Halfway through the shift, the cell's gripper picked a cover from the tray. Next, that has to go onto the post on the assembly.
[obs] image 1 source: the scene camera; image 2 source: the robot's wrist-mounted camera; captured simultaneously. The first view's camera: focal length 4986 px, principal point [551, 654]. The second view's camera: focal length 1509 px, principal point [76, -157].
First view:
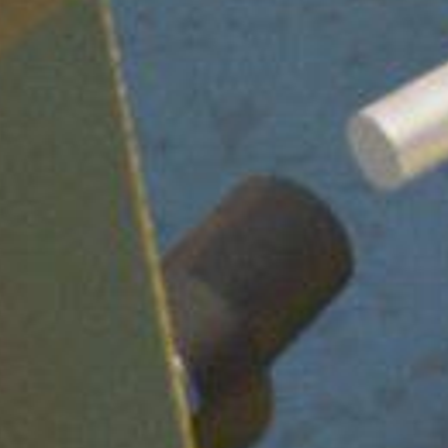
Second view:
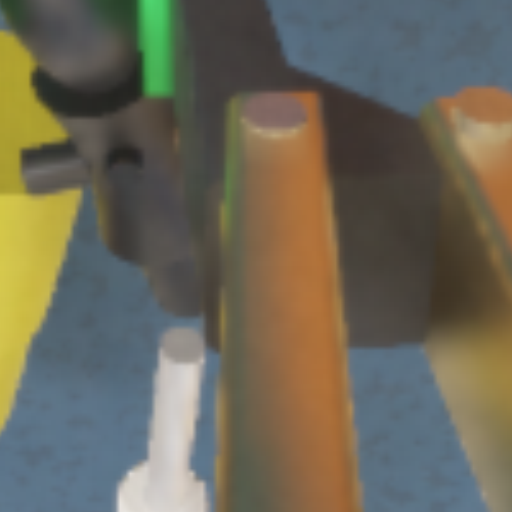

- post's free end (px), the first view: [374, 152]
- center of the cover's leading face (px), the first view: [293, 235]
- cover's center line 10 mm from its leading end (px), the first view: [207, 322]
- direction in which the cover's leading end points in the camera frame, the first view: [0.49, -0.59, 0.64]
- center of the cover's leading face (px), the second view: [192, 284]
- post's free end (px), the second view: [182, 345]
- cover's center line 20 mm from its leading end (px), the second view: [147, 177]
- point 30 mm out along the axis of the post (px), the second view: [204, 168]
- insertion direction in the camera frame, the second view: [-0.04, 0.82, 0.57]
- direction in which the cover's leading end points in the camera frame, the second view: [0.29, 0.76, 0.58]
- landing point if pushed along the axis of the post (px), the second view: [188, 318]
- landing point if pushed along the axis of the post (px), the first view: [368, 193]

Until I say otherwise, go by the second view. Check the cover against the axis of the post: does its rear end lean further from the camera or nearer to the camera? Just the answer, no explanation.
nearer

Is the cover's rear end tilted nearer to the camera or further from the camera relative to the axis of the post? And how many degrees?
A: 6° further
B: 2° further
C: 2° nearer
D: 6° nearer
D

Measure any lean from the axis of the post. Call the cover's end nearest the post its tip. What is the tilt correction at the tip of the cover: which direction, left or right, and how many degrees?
Left, 18°

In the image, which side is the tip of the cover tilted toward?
Right

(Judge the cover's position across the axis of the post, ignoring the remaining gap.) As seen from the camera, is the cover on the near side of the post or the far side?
far
